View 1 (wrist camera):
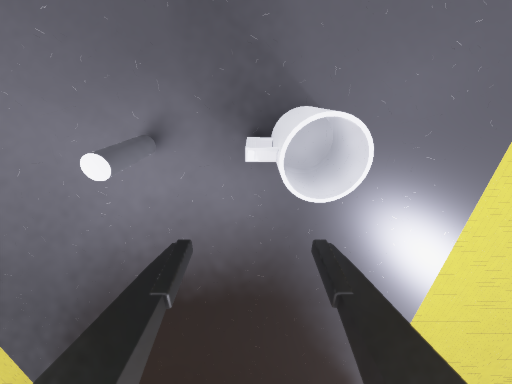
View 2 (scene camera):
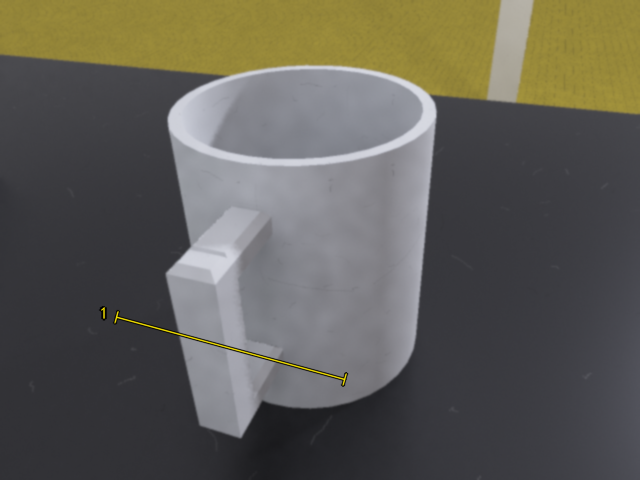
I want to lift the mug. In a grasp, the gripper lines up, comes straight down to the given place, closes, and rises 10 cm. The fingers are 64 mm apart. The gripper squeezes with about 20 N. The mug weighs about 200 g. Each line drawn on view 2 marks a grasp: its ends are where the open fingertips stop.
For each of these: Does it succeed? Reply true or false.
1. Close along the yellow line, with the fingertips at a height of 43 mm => true
